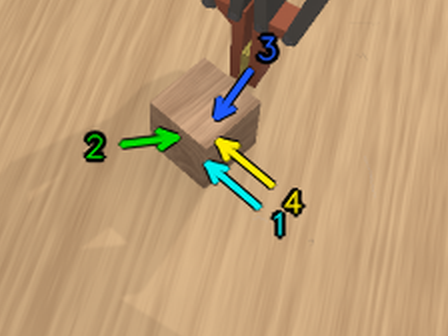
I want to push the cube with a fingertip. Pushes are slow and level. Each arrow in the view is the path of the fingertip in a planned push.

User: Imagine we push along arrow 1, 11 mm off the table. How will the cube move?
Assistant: It slides, and turns clockwise by about 15° (seen from above).
